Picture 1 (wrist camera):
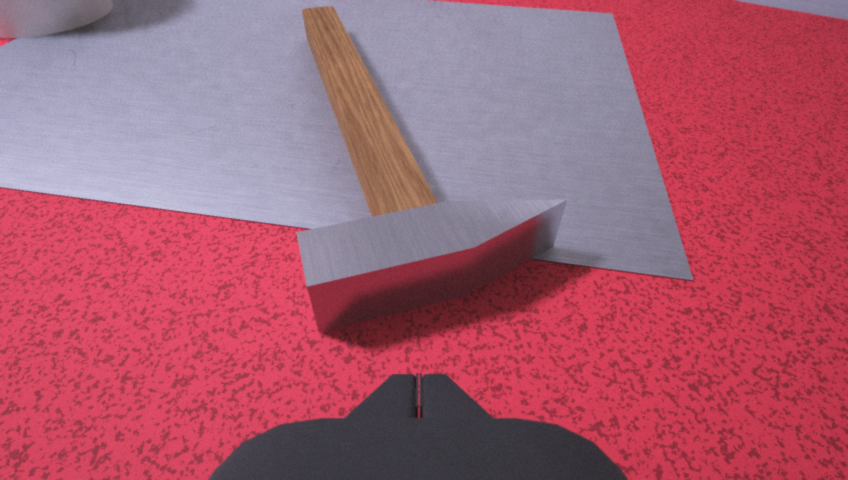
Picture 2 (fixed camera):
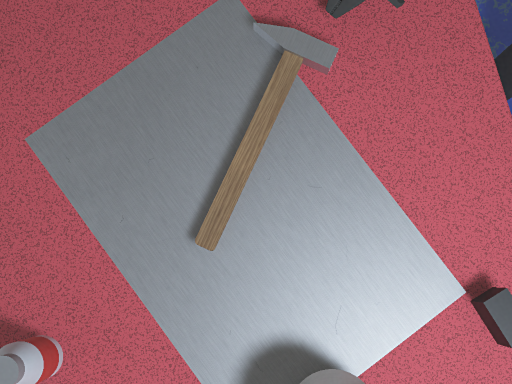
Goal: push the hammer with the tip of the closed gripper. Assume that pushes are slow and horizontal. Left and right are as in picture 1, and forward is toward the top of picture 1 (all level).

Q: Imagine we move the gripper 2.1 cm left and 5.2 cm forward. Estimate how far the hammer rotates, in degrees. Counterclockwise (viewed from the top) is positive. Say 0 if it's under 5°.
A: -21

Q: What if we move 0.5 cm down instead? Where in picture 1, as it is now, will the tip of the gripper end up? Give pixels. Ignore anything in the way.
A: (418, 399)

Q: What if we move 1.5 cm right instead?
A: (475, 391)
